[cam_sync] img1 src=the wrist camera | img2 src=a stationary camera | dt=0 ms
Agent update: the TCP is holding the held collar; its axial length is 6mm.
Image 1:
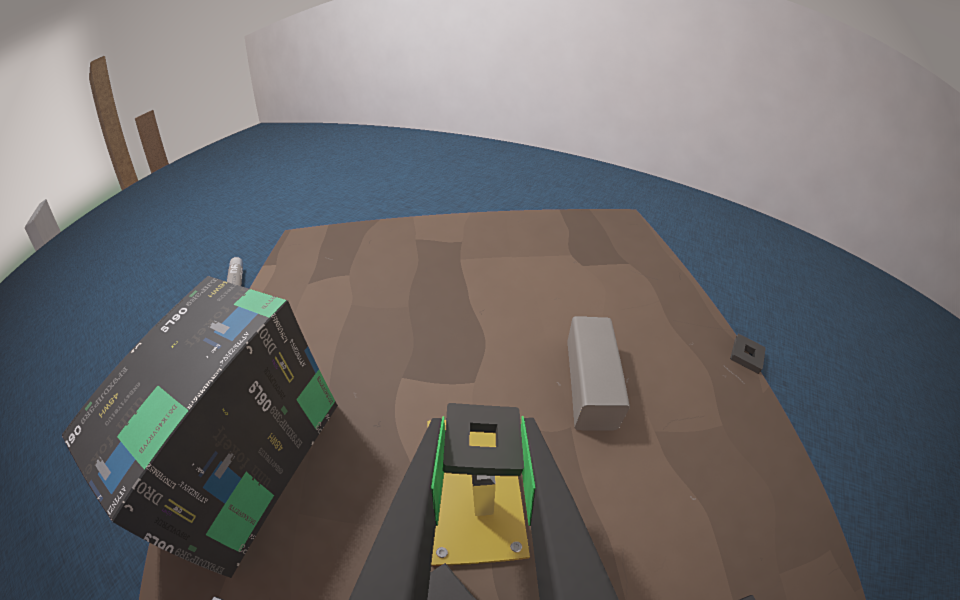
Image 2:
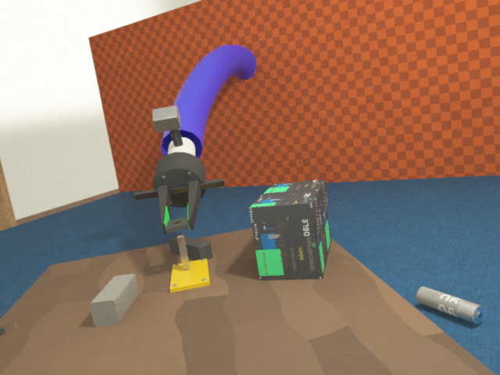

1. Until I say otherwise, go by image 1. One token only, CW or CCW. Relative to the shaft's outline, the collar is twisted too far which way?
CW
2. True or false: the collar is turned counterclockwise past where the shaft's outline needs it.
False
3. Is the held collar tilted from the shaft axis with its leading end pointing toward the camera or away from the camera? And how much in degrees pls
toward, 6 deg
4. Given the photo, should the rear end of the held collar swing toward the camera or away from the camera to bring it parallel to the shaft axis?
toward
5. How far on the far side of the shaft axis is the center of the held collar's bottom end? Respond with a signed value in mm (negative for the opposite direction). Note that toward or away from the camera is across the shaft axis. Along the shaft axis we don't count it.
6
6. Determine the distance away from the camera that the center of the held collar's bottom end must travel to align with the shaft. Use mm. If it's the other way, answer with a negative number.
-6
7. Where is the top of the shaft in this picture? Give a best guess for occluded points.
(483, 473)
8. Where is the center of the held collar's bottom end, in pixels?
(482, 443)
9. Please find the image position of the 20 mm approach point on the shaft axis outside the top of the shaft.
(482, 449)
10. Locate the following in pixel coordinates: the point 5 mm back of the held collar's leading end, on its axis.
(483, 435)
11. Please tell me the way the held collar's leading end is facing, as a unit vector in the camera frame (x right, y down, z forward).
[-0.11, 0.82, 0.57]
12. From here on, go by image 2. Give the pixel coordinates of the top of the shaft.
(180, 234)
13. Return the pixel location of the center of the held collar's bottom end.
(178, 227)
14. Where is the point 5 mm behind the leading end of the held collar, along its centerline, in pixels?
(177, 223)
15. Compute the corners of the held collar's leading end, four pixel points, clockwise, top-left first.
(168, 226), (189, 220), (188, 228), (166, 234)
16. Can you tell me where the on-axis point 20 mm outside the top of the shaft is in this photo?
(177, 219)
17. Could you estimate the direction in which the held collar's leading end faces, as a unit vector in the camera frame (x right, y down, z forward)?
[0.26, 0.93, 0.27]
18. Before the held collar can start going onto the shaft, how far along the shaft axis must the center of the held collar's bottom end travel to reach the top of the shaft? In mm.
12 mm
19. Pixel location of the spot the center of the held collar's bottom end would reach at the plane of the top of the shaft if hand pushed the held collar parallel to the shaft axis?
(180, 236)
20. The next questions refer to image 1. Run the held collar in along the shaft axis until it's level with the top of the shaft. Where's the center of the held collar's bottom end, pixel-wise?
(482, 457)
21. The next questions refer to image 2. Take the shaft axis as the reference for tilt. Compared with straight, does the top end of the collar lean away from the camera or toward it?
toward
